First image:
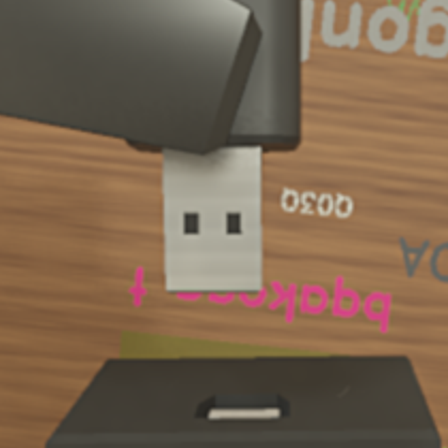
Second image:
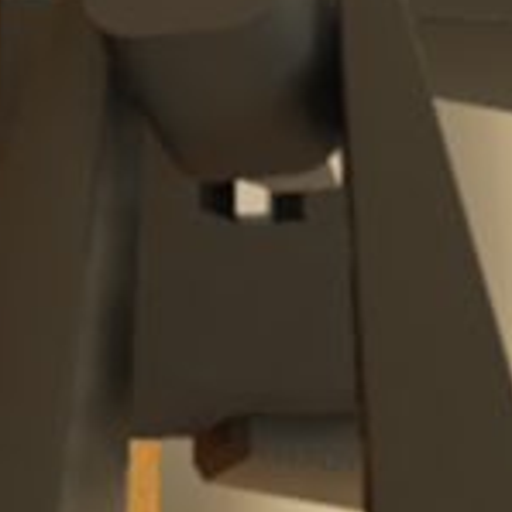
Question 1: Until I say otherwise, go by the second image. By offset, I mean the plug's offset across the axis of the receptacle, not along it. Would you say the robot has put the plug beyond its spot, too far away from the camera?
No

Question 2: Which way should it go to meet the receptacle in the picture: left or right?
Left

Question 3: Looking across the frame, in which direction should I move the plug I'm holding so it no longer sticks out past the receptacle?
To the left.

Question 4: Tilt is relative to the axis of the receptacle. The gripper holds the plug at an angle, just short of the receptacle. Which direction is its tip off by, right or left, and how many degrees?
Right, 7.2 degrees
